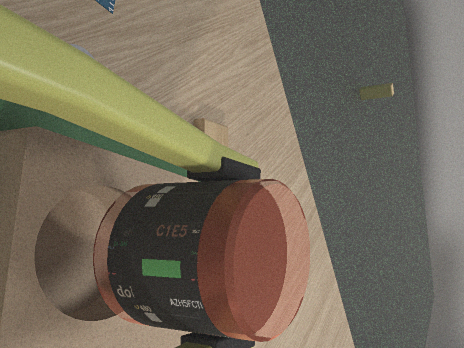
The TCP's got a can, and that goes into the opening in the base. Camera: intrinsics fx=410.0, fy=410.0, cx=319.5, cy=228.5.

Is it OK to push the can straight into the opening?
No. Shift the can 2.0 mm away from the camera. Then slide it straight in.
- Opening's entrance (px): [104, 252]
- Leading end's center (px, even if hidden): [152, 253]
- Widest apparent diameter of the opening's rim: 137 px
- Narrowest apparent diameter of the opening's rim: 120 px
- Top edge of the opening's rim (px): [110, 186]
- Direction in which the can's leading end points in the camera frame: [-0.92, -0.01, 0.40]
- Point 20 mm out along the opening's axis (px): [134, 254]
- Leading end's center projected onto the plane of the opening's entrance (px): [100, 250]
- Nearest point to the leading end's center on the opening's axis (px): [156, 255]
